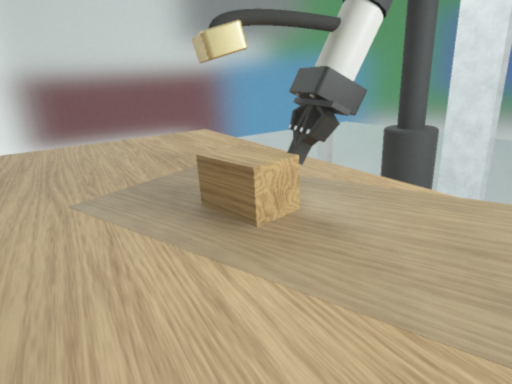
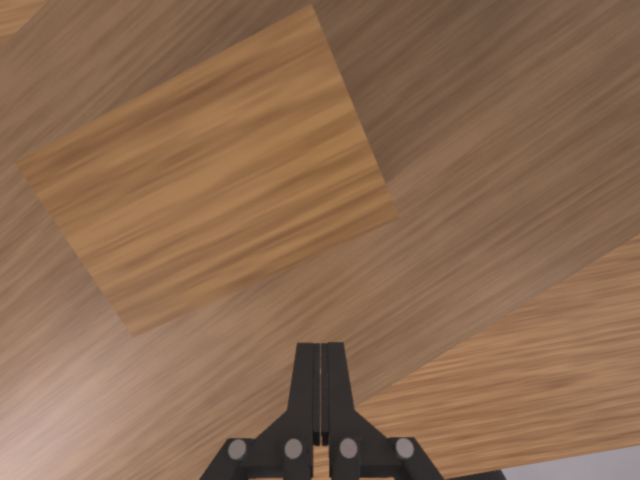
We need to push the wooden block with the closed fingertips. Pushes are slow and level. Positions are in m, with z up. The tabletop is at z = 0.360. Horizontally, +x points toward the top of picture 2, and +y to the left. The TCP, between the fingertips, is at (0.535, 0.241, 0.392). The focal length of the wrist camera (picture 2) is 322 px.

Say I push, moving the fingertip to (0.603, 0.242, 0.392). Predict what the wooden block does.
It slides, and turns counterclockwise by about 30° (seen from above).

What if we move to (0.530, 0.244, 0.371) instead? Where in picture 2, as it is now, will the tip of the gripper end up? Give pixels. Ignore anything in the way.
(313, 336)

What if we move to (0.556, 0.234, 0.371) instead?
(338, 279)
